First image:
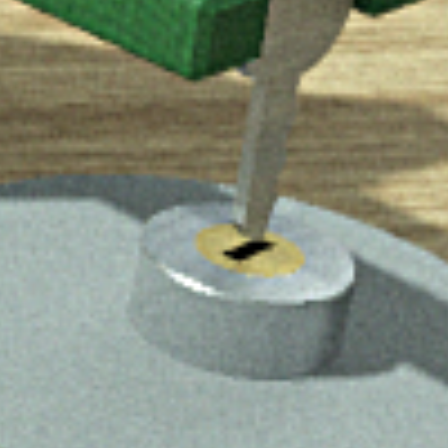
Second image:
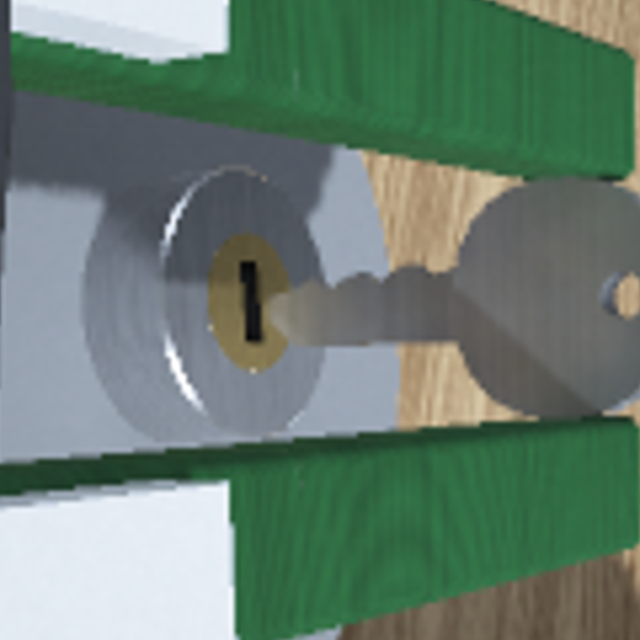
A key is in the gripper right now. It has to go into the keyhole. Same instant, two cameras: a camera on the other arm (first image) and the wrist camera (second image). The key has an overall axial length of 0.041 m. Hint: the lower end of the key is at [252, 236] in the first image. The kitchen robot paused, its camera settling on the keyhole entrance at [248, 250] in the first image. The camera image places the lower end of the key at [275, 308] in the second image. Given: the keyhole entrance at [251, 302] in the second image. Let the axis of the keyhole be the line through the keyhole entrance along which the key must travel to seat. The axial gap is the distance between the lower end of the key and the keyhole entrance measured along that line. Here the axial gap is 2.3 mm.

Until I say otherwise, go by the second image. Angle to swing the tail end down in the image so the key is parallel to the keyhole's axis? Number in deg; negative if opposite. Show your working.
Leading end at [275, 308]
30 mm back along its center line: [552, 298]
If it were straight, that would be at [550, 276]
The difference has a component of 22.4 px down in the image
At about 11.6 px/mm, that's 22.4 / 11.6 = 1.9 mm
Its tail end leans asin(1.9 / 30) = 4° that way, so its leading end points up in the image
So: -4
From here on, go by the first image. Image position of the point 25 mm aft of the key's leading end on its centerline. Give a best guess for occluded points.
[285, 43]
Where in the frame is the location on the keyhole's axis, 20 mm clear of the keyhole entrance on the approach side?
[279, 96]
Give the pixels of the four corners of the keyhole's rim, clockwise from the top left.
[220, 254], [259, 237], [277, 245], [238, 263]
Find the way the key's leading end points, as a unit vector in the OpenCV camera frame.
[-0.09, 0.90, 0.41]
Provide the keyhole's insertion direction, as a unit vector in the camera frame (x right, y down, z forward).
[-0.13, 0.92, 0.37]
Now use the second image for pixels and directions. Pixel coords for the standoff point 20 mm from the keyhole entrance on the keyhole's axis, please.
[425, 281]
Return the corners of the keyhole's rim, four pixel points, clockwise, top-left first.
[239, 260], [256, 260], [263, 344], [246, 345]
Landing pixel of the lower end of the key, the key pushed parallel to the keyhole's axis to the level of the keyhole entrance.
[256, 310]
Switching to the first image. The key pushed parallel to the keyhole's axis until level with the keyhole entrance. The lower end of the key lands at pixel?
[249, 253]
